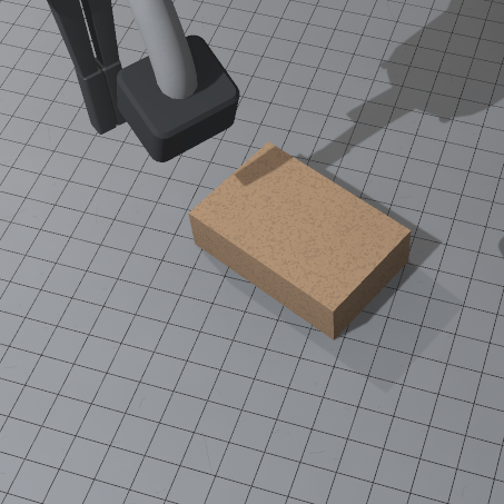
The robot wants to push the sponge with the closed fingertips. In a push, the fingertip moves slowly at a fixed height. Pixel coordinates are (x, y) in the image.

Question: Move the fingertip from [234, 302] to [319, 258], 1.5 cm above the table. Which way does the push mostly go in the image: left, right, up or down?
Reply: right

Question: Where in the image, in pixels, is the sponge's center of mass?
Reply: [300, 237]

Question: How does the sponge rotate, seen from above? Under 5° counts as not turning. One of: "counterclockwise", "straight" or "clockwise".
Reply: counterclockwise
